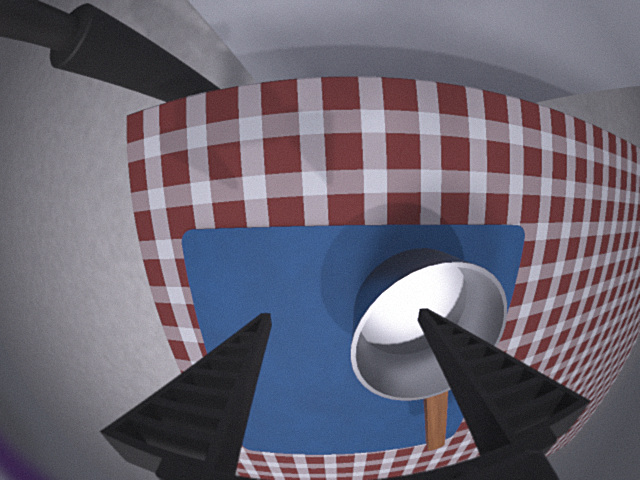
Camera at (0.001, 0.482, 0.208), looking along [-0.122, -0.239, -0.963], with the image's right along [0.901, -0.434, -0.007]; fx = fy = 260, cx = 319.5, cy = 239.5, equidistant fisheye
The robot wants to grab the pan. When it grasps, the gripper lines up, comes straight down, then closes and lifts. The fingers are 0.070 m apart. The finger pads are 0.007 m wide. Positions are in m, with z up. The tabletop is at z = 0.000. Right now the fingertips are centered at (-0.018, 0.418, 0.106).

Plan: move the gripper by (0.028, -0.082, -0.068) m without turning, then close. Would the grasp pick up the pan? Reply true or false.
false

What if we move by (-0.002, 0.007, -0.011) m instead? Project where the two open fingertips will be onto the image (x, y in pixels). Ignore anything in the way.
(264, 297) and (404, 293)

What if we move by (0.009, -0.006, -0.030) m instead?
(298, 293) and (417, 289)
